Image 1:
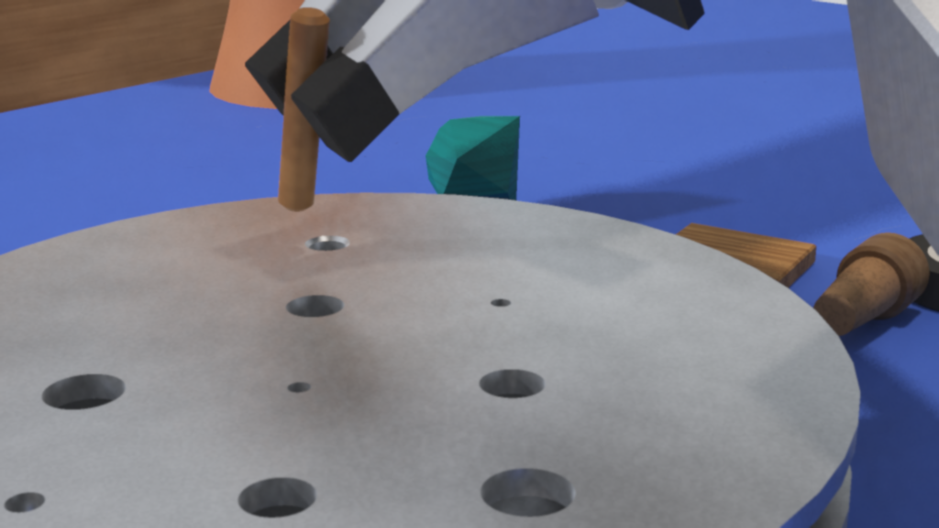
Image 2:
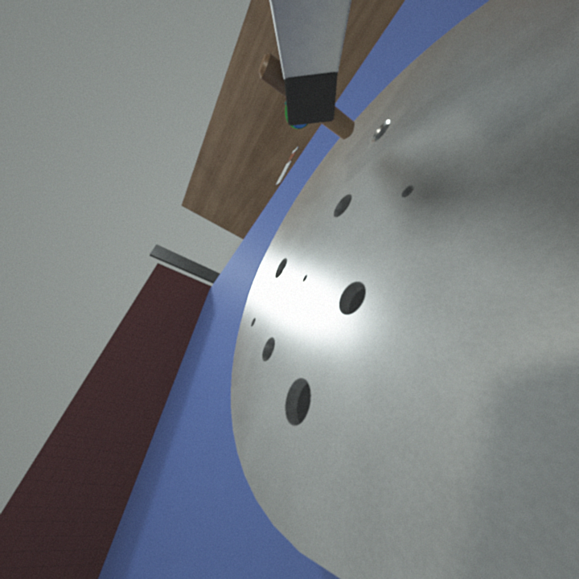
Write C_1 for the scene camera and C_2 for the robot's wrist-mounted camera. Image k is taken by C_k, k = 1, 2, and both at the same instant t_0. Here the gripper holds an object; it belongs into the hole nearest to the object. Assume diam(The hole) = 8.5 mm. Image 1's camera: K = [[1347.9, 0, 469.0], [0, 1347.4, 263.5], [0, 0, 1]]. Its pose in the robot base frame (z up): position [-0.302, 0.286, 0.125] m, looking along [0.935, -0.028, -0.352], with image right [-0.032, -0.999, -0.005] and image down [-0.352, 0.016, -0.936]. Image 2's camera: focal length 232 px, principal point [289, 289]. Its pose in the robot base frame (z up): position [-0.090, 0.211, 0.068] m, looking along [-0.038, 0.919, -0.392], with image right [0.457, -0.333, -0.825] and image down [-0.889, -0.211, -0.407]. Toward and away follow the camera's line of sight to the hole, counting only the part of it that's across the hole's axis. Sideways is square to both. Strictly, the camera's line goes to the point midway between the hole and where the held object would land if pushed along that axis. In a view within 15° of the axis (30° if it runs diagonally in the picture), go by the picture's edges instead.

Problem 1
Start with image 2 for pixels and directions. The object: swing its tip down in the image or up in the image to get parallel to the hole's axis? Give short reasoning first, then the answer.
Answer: Tip at [349, 131]
30 mm back along its center line: [296, 90]
If it were straight, that would be at [297, 83]
The difference has a component of 5.5 px down in the image
At about 3.05 px/mm, that's 5.5 / 3.05 = 1.8 mm
Its back end leans asin(1.8 / 30) = 3° that way, so its tip points up in the image
=> down

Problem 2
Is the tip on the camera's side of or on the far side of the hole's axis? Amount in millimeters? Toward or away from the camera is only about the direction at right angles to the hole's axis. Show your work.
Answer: Image 2: tip at [349, 131], hole at [380, 131]
Image 1: tip at [295, 205], hole at [327, 243]
Let g be the gap along the axis, d the offset away from image 2's camera, and s the offset downward in image 2
s ≈ 8.2 mm
In image 2 it looks 10.8 mm out along the axis: 0.94 g + 0.35 d - 0.01 s = 10.8
In image 1 it looks -6.7 mm across the axis (right is positive): -0.75 d - 0.66 s = -6.7
Solving: g = 10.9 mm, d = 1.7 mm
=> far side, 1.7 mm

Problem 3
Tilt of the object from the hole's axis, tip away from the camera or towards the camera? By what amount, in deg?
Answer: away, 12°
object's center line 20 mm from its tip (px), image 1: [301, 124]
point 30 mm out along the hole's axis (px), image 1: [321, 115]
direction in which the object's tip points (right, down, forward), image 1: [-0.13, 0.85, 0.50]
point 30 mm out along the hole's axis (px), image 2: [331, 81]
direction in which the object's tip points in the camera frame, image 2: [0.84, 0.21, 0.50]
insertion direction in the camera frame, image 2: [0.82, 0.41, 0.39]
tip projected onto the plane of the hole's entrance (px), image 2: [366, 147]
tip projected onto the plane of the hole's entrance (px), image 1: [298, 252]

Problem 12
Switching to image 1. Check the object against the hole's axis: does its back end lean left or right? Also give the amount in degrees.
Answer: right, 7°

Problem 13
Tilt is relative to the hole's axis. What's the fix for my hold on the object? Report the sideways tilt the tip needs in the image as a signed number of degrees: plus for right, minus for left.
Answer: 7°
